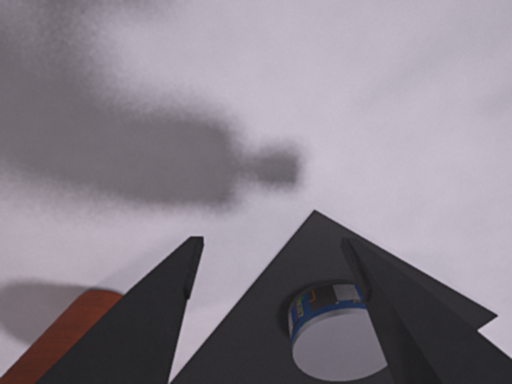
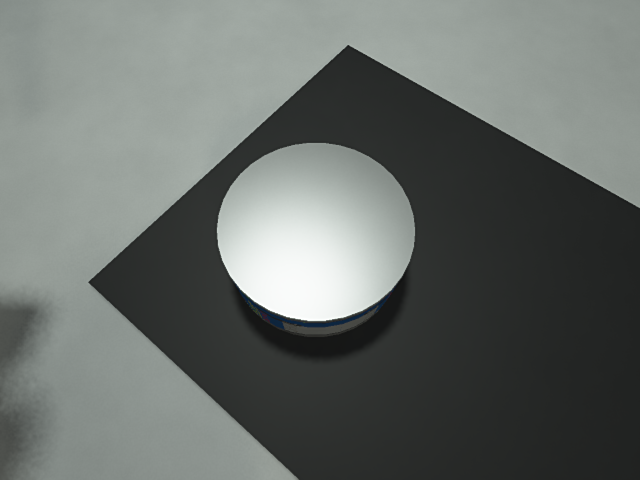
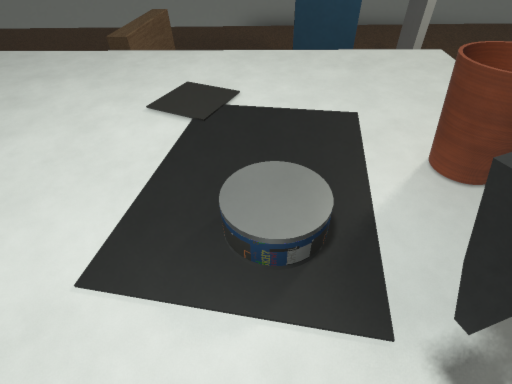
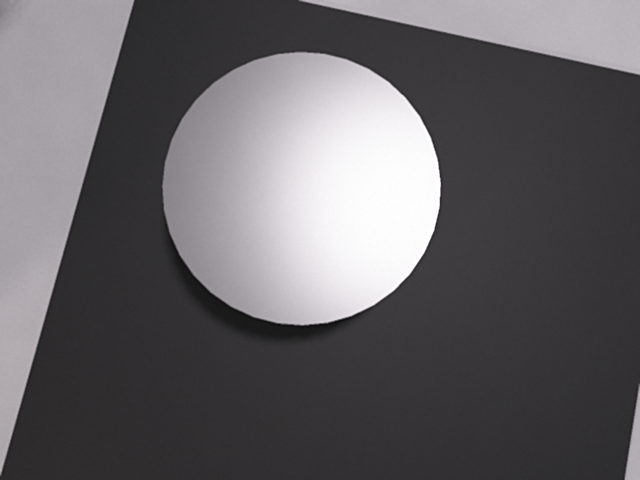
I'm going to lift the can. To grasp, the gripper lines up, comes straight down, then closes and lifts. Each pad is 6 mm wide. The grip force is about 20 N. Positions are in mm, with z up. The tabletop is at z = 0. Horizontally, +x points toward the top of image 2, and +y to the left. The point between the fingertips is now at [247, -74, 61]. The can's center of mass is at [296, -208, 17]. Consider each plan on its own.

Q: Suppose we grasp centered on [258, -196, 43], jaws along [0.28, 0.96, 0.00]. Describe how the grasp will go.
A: The fingers miss it, and close on air.

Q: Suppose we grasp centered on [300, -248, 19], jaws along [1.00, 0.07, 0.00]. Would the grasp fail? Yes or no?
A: Yes

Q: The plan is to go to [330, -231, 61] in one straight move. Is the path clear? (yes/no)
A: yes
